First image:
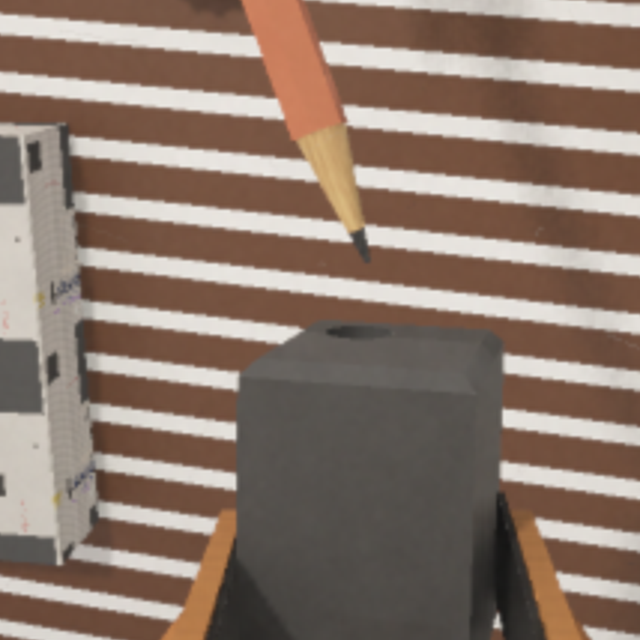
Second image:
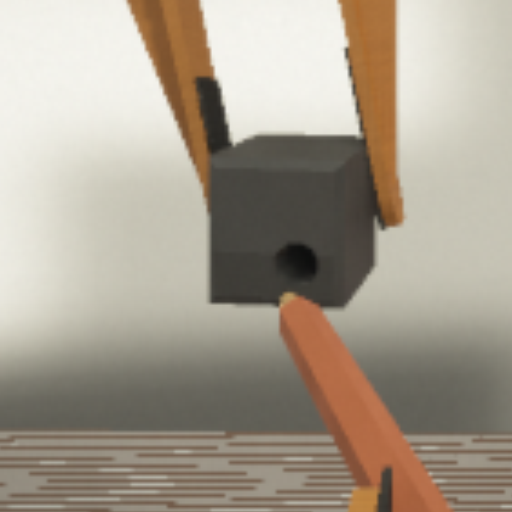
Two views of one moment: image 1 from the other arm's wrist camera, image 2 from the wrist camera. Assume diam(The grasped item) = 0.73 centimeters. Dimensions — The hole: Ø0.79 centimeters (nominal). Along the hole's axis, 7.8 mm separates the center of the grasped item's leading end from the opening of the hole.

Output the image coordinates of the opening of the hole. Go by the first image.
(359, 332)
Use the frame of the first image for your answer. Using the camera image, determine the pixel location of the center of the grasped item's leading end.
(368, 262)
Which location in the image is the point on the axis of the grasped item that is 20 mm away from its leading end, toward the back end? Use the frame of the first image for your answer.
(310, 104)
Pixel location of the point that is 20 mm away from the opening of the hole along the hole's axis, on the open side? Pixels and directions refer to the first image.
(362, 160)
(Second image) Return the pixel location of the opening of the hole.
(295, 264)
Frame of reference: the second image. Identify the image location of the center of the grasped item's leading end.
(284, 292)
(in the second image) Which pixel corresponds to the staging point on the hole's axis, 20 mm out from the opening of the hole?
(267, 292)
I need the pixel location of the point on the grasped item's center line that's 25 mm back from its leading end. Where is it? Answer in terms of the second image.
(307, 333)
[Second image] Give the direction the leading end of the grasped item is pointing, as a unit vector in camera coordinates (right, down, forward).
[-0.28, -0.13, 0.95]
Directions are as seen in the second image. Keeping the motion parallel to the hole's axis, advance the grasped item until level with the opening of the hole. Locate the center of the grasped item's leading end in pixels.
(294, 281)
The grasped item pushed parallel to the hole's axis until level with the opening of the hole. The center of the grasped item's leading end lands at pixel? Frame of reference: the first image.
(366, 327)
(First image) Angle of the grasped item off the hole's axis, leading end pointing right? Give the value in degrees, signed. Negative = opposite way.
21
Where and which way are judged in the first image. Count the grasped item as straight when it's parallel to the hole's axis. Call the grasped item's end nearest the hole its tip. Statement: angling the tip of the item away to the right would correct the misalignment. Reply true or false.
false
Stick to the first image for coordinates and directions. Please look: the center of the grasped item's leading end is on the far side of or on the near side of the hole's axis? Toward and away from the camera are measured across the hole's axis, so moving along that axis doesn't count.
far side
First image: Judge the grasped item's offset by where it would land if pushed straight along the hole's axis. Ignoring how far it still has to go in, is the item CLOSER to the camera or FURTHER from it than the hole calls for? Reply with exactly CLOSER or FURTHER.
FURTHER
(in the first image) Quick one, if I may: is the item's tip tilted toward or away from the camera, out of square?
Toward
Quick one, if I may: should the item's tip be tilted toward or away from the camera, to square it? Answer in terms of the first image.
Away
